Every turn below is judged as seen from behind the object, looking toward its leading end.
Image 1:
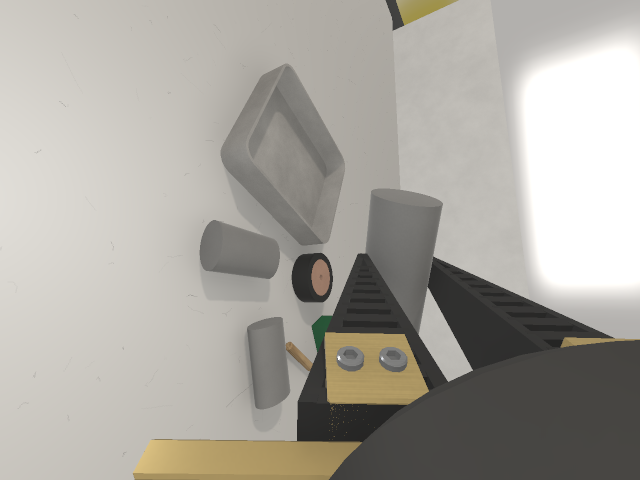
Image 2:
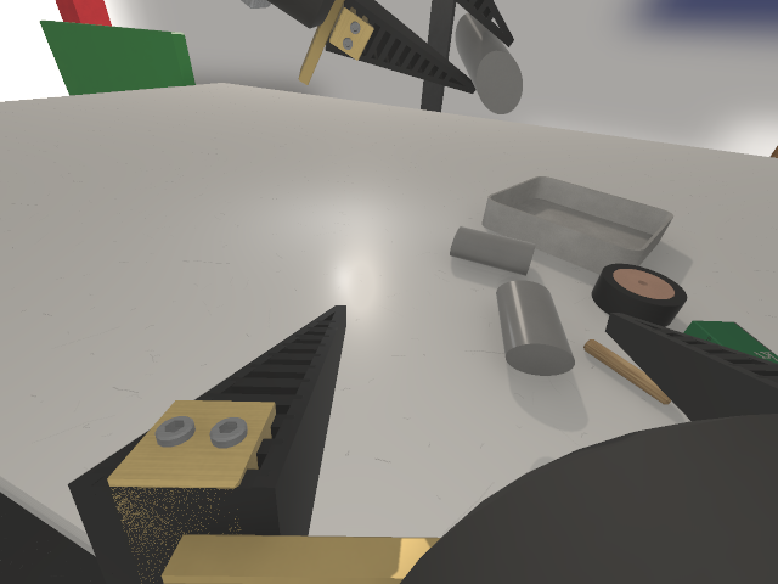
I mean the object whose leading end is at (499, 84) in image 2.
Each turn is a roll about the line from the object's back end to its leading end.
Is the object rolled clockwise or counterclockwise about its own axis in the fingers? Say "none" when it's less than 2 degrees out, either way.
Counterclockwise
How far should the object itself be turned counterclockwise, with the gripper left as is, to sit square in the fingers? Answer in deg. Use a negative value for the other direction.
-23
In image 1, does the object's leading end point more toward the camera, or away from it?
Away
